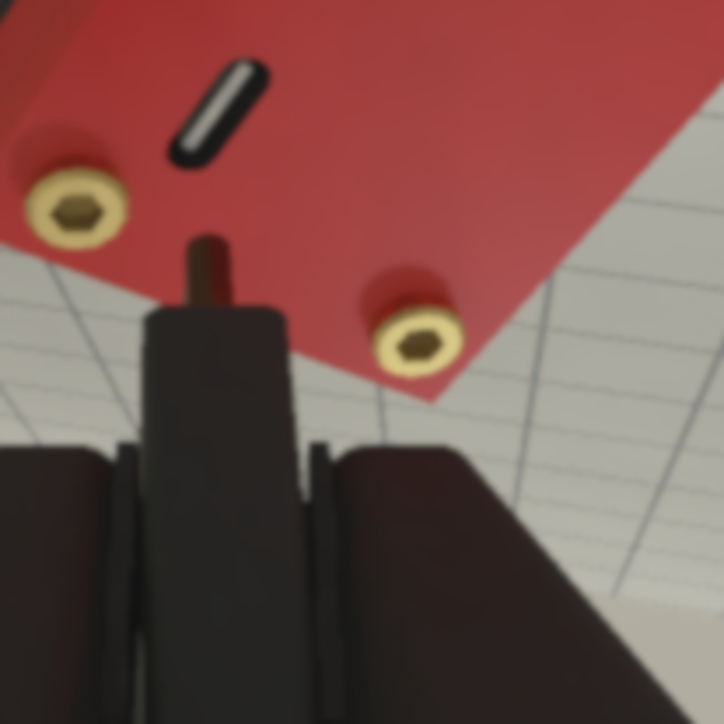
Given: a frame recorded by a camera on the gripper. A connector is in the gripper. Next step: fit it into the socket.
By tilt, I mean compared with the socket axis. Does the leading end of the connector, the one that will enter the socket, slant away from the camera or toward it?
toward
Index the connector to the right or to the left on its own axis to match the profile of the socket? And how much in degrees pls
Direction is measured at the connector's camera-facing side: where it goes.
30° right
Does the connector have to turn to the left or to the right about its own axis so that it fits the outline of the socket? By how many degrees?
30° right
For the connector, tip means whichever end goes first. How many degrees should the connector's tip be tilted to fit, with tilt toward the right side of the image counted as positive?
-5°
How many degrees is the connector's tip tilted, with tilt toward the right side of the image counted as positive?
5°
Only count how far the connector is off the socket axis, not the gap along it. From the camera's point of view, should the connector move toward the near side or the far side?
Toward the near side.
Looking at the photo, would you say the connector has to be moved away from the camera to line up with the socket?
No
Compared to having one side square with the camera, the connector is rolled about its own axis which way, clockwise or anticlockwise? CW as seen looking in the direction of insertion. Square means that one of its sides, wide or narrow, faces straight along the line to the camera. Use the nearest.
Clockwise
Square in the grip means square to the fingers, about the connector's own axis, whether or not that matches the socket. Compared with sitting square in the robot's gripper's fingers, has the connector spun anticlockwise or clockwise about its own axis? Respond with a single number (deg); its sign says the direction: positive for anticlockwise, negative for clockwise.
-3
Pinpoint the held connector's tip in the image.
[205, 284]
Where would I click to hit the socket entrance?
[217, 116]
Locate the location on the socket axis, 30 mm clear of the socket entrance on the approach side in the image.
[294, 513]
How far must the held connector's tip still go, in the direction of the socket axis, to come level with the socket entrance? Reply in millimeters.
11.0 mm
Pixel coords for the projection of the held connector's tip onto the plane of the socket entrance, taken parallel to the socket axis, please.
[185, 160]
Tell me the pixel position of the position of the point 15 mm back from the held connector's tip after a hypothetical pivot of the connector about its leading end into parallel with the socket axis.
[240, 494]
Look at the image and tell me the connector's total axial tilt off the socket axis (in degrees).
5
